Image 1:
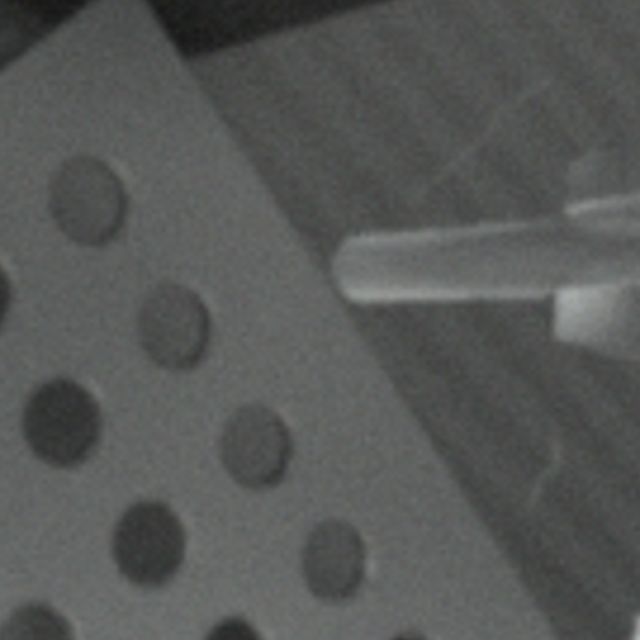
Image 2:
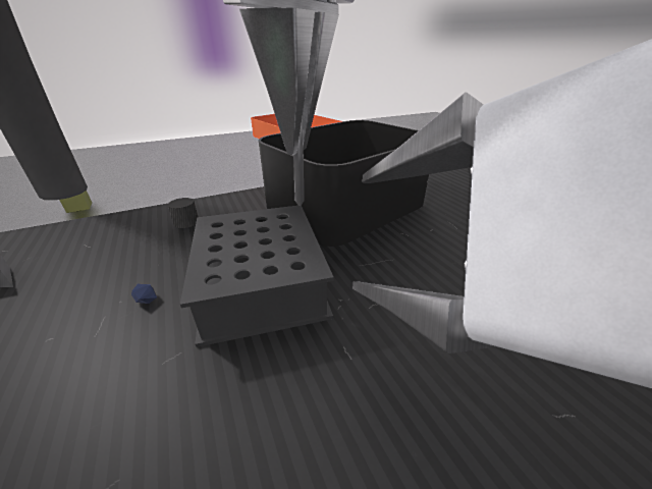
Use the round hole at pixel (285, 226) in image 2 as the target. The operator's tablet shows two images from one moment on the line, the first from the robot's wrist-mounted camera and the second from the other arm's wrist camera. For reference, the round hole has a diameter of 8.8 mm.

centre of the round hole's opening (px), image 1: [178, 325]
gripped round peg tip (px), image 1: [339, 269]
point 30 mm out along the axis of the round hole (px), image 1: [323, 316]
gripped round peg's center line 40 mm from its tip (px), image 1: [596, 255]
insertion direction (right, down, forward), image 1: [-0.53, 0.02, 0.85]
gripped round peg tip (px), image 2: [299, 205]
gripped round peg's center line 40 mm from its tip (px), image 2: [298, 149]
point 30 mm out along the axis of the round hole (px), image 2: [282, 188]
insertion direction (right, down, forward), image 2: [0.00, 0.84, 0.55]
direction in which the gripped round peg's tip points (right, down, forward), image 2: [-0.02, 0.82, 0.58]
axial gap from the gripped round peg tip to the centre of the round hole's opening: 17.0 mm
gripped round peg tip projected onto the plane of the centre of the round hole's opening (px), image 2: [300, 225]
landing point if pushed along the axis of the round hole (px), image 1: [258, 277]

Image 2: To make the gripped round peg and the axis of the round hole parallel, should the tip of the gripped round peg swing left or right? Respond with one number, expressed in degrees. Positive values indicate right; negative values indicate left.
1

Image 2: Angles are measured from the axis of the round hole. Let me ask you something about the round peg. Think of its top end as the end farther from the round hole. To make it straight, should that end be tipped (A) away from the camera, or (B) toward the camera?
A

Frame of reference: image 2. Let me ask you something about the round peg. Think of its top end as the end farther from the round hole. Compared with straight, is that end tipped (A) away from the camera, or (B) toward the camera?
B

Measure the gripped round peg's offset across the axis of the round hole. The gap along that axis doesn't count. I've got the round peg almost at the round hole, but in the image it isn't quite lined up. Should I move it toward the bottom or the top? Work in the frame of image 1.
bottom

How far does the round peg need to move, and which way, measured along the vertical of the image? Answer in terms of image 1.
4.5 mm toward the bottom
